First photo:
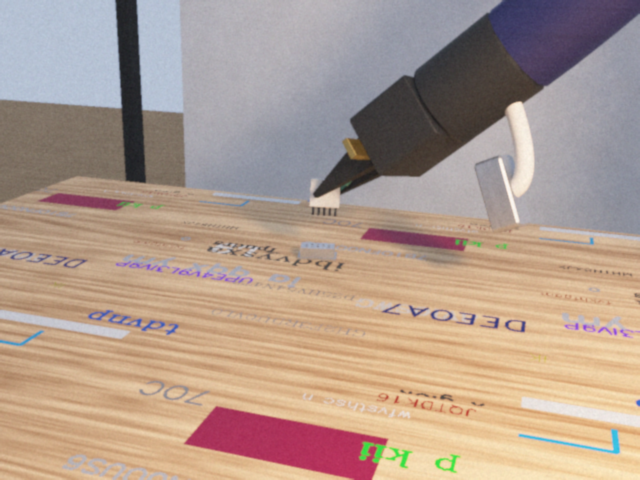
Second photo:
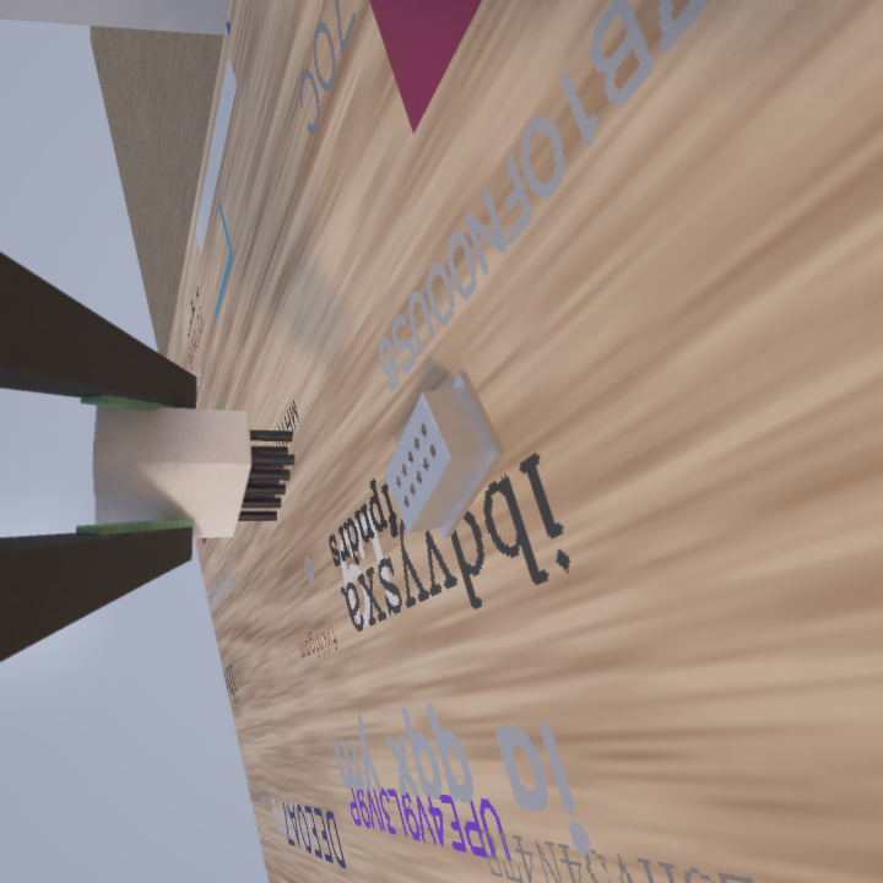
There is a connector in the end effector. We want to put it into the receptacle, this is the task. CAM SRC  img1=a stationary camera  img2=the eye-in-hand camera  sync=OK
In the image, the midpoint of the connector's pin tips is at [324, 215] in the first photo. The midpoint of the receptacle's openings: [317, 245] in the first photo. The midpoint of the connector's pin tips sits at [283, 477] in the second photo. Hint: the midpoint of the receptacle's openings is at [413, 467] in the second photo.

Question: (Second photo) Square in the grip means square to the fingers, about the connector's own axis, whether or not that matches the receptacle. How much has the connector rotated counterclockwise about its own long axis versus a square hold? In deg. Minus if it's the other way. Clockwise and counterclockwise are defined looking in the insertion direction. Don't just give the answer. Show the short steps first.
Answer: Across its leading end, its midline runs from [282, 462] to [285, 493]
Square in the fingers, that would run from [284, 459] to [283, 496]
So it's rolled about 32° counterclockwise
=> 32

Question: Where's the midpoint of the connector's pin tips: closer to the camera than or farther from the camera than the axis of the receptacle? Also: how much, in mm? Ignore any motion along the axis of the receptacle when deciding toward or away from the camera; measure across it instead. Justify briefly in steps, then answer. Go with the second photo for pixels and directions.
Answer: The second photo: leading end at [283, 477], receptacle at [413, 467]
The first photo: leading end at [324, 215], receptacle at [317, 245]
Let g be the gap along the axis, d the offset away from the second photo's camera, and s the offset downward in the second photo
s ≈ -2.5 mm
In the second photo it looks 24.6 mm out along the axis: 0.91 g + 0.41 d = 24.6
In the first photo it looks 5.0 mm across the axis (right is positive): -0.85 d - 0.53 s = 5.0
Solving: g = 29.0 mm, d = -4.3 mm
=> closer, 4.3 mm

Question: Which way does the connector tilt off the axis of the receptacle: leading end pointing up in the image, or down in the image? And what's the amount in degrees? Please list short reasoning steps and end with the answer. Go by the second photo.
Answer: Leading end at [283, 477]
30 mm back along its center line: [113, 475]
If it were straight, that would be at [116, 507]
The difference has a component of 32.3 px up in the image
At about 5.71 px/mm, that's 32.3 / 5.71 = 5.7 mm
Its rear end leans asin(5.7 / 30) = 11° that way, so its leading end points down in the image
=> down, 11°

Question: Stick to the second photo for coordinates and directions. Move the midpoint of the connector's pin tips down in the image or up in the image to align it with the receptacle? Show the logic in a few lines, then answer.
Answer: Leading end at [283, 477], receptacle at [413, 467]
Gap along the axis ≈ 28.9 mm
Pushed straight in, it lands at [419, 453]
Its miss has a component of 12.2 px up in the image
Scale that way ≈ 4.8 px/mm
Offset = 12.2 / 4.8 = 2.5 mm
=> down

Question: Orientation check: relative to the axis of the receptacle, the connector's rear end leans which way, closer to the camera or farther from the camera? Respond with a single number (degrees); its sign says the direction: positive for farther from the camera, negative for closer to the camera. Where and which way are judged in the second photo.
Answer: 5

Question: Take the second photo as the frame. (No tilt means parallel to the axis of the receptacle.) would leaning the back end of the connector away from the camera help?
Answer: no

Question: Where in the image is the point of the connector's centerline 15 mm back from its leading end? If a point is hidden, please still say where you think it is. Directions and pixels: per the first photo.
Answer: [324, 199]

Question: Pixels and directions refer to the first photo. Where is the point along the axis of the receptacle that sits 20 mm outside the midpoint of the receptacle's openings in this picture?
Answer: [318, 224]

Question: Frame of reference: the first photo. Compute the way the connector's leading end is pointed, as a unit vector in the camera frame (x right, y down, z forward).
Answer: [-0.06, 0.99, 0.11]

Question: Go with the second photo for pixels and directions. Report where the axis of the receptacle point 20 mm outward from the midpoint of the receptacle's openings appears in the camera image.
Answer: [323, 483]

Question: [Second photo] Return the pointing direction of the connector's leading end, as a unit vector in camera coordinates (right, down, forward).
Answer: [0.93, 0.03, 0.36]

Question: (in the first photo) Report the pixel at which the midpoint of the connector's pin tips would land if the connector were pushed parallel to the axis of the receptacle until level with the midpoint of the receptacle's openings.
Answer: [323, 245]
